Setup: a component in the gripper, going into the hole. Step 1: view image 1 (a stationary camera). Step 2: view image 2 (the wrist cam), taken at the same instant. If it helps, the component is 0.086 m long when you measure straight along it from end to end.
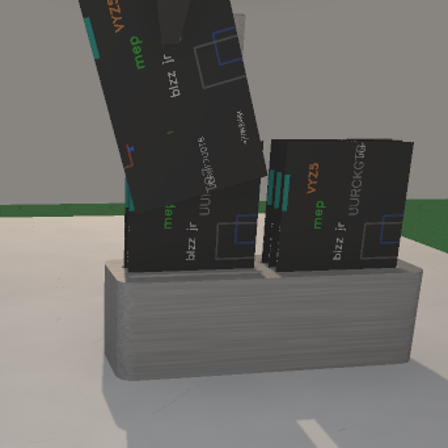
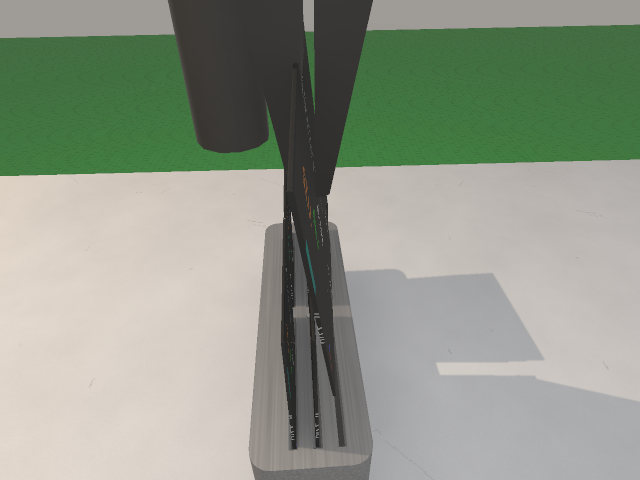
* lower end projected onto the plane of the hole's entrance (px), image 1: (198, 273)
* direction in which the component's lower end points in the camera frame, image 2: [0.09, 0.61, 0.79]
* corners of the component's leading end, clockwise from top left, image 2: (328, 247), (330, 247), (335, 391), (332, 391)
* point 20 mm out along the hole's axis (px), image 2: (334, 335)
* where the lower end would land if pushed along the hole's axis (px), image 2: (331, 368)
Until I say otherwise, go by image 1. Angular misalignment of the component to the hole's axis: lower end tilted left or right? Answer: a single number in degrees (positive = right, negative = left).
17
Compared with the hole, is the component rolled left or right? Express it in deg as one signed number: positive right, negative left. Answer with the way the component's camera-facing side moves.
-4
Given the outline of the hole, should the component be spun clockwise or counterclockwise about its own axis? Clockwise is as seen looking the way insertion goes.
counterclockwise
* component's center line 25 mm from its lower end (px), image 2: (325, 270)
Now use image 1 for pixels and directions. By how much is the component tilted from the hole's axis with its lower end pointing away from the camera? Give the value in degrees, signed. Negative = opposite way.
0
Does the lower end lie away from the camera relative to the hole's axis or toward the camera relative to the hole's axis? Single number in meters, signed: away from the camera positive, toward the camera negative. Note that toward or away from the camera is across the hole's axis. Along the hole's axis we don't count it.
0.0012
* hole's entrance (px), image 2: (334, 370)
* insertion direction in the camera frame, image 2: [0.01, 0.80, 0.59]
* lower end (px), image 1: (202, 195)
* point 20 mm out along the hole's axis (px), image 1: (199, 224)
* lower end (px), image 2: (331, 310)
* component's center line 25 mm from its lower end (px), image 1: (186, 131)
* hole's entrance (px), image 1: (197, 274)
